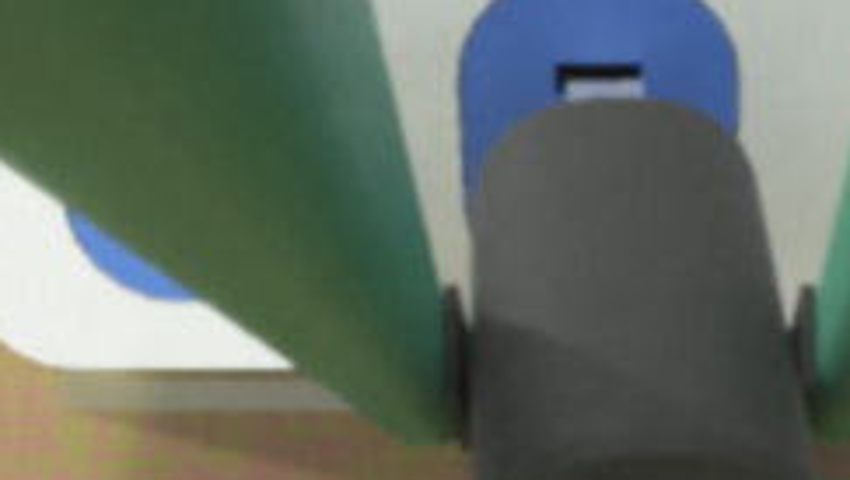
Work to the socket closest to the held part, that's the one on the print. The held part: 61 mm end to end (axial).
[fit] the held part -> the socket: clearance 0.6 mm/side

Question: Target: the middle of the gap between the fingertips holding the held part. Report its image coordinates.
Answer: [629, 403]
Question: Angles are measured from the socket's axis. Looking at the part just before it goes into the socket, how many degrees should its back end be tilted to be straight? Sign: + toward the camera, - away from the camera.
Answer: +4.5°
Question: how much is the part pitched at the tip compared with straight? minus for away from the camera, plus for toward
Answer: +4.5°
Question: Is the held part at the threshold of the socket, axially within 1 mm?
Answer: yes
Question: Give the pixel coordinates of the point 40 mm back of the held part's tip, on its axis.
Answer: [632, 433]
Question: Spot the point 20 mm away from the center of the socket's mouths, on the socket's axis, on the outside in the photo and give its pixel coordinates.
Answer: [596, 256]
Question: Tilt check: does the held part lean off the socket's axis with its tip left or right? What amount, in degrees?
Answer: left, 3.5 degrees
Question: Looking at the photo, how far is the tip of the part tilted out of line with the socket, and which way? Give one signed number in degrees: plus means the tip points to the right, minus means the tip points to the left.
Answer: -3.5°
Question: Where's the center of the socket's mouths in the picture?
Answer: [599, 149]
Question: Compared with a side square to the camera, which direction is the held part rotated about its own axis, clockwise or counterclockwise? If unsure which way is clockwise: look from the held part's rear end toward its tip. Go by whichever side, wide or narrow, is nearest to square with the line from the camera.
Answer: clockwise
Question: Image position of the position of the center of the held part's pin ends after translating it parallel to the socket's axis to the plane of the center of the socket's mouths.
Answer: [604, 152]
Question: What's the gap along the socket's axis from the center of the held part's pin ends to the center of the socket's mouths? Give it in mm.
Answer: 0.9 mm
